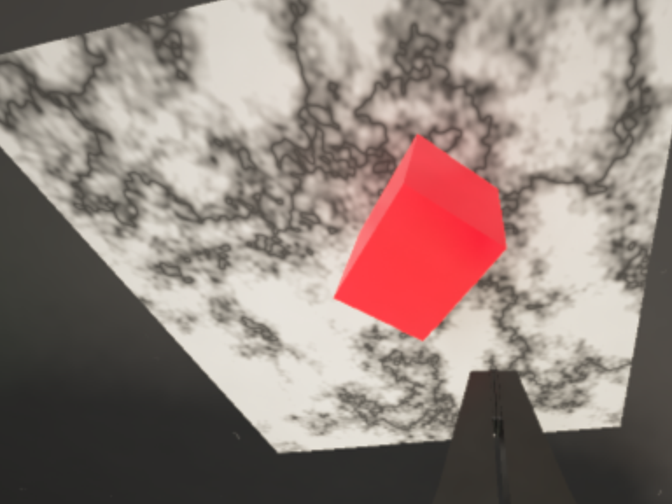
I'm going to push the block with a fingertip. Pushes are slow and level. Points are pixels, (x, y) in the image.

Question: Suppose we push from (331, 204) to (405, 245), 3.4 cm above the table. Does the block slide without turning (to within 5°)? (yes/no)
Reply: yes
